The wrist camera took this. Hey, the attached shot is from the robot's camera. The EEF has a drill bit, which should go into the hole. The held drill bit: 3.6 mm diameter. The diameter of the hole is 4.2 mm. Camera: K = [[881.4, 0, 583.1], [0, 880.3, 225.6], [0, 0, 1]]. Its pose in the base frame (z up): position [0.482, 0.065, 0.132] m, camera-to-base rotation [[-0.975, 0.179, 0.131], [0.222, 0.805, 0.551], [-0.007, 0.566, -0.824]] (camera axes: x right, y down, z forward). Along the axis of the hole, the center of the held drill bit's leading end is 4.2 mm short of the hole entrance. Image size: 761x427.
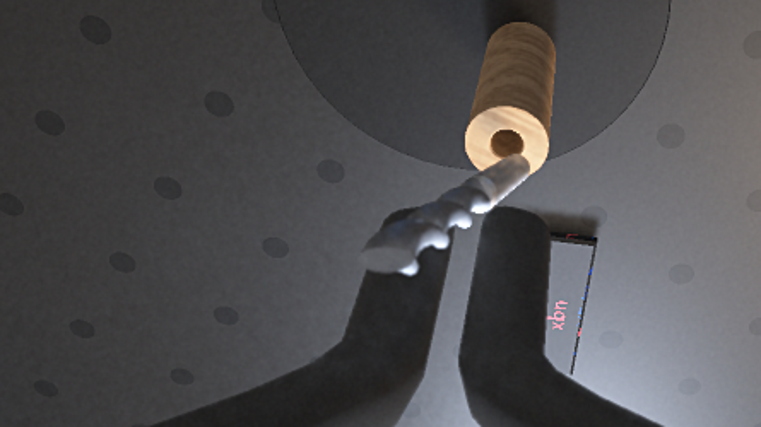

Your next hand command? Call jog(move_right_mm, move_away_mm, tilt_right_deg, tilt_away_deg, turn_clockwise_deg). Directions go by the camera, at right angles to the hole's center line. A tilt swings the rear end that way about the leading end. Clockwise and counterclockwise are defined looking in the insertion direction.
jog(-1.6, -0.8, 8, 24, 0)

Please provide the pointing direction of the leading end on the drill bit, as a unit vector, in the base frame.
[0.03, 0.42, -0.91]

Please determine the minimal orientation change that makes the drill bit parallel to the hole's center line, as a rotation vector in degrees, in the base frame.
[-25, 2, 0]

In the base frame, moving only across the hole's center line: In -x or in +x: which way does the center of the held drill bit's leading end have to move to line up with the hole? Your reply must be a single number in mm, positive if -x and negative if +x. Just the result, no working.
-1.2

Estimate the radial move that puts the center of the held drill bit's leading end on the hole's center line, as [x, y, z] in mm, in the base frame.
[1.2, -1.3, 0.0]
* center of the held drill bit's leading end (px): [516, 168]
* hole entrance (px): [506, 144]
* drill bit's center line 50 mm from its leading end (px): [409, 243]
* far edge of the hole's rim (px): [504, 158]
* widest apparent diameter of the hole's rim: 33 px
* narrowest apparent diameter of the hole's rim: 28 px
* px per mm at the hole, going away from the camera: 6.8
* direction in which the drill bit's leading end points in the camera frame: [0.07, -0.17, 0.98]
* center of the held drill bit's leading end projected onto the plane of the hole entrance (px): [518, 151]
